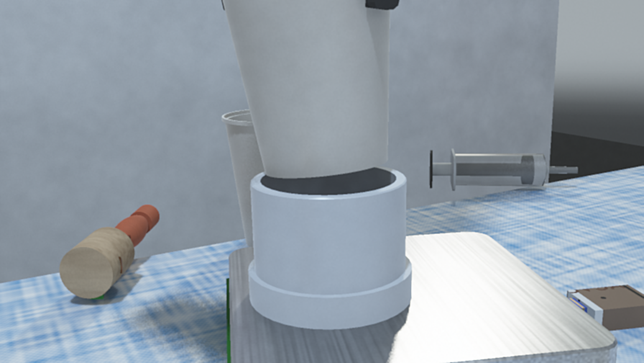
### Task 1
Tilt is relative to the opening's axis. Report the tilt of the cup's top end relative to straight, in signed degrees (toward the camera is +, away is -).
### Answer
-3.7°

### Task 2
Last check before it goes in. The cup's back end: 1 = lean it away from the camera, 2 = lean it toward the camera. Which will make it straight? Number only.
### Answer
2

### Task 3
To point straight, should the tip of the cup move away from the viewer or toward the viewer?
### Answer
away

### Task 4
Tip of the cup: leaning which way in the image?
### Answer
Right

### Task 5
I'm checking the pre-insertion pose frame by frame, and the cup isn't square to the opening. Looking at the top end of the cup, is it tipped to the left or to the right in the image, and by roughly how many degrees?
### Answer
To the left, about 5.2°

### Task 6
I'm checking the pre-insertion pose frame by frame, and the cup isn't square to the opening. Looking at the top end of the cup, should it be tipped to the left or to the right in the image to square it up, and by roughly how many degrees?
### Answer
To the right, about 5.2°

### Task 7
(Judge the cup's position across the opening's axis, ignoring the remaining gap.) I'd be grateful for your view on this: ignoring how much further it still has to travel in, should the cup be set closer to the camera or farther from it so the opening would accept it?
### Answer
closer
